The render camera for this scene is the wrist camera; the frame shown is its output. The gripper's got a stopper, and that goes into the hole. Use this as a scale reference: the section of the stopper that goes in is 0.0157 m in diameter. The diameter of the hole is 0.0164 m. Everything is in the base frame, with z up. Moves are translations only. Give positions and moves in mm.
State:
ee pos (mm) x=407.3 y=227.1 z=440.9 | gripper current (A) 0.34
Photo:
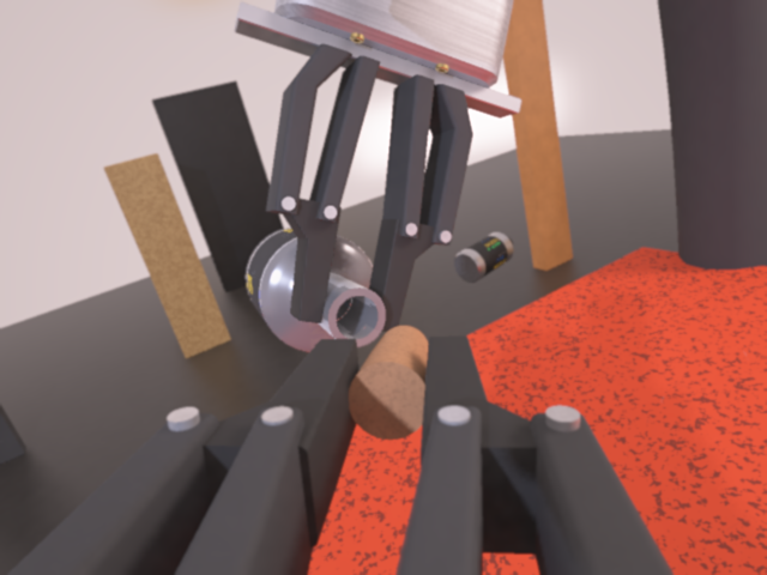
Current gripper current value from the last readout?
0.34 A
